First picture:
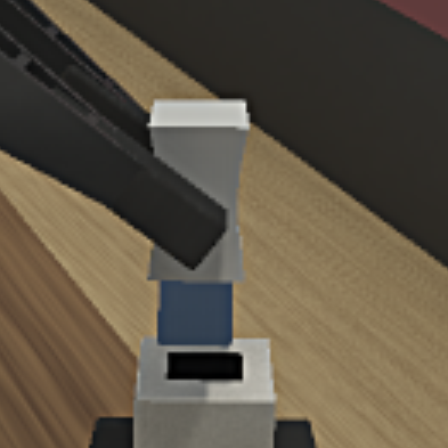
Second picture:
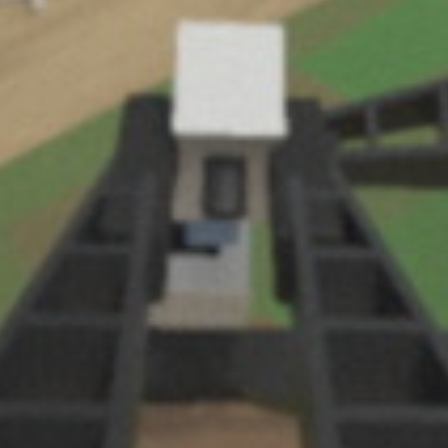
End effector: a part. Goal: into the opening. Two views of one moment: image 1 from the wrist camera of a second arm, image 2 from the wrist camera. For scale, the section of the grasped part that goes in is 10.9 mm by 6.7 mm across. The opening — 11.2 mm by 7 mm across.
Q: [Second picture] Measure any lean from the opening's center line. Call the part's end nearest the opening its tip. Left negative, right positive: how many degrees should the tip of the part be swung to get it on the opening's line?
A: -2.2°
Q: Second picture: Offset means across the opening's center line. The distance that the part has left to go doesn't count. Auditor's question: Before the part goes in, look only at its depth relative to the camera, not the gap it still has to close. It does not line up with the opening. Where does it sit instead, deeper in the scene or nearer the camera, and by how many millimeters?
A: Nearer the camera, 1 mm
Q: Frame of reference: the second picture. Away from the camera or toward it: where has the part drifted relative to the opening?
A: Toward it
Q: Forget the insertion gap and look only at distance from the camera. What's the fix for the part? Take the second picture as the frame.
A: Move it away from the camera.
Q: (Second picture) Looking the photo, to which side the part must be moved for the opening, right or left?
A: Left
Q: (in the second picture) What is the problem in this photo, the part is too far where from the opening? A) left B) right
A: B
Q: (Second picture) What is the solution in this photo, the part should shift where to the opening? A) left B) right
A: A
